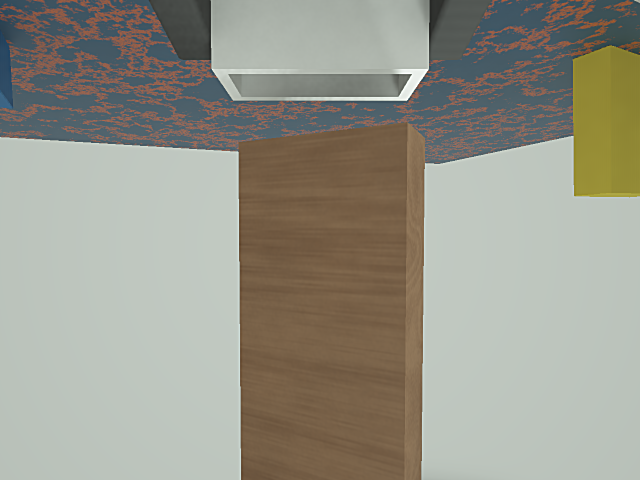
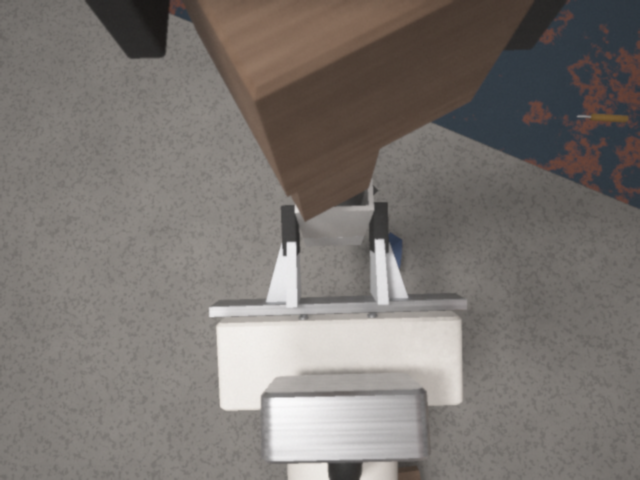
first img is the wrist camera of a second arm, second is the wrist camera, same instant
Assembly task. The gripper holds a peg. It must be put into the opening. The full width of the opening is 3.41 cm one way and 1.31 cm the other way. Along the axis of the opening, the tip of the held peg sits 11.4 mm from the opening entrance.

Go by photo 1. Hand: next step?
Turn the peg 27° clockwise, as seen from its back end. Shift the peg 1.8 mm left and 3.4 mm away from the camera. Then slide it straight in.
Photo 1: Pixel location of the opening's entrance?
(320, 86)
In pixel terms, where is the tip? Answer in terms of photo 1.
(329, 140)
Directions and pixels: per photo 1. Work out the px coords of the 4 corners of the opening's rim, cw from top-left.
(227, 73), (412, 73), (398, 96), (241, 96)
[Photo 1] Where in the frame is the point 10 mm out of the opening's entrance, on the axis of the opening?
(320, 136)
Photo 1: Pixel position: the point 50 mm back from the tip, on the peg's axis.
(329, 394)
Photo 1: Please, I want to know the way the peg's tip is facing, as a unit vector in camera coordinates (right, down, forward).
[0.00, -1.00, -0.04]
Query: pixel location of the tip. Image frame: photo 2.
(330, 193)
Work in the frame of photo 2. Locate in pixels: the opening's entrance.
(333, 194)
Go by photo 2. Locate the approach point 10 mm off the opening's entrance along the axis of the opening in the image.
(334, 187)
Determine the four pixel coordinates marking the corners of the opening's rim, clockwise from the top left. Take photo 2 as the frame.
(299, 182), (367, 180), (368, 205), (299, 208)
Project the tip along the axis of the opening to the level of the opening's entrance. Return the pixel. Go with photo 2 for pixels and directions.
(330, 200)
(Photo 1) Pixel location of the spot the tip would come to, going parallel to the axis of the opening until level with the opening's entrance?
(329, 80)
